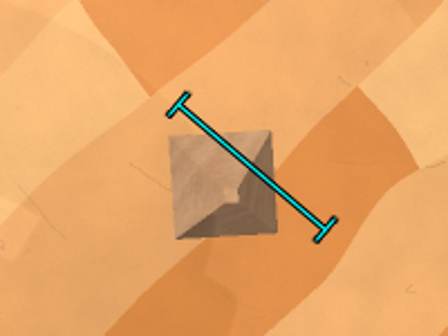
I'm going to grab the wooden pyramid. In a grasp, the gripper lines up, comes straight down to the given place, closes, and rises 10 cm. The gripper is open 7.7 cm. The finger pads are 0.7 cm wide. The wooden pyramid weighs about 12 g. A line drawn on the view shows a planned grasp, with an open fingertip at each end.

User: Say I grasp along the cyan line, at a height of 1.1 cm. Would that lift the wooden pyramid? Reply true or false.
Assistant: false
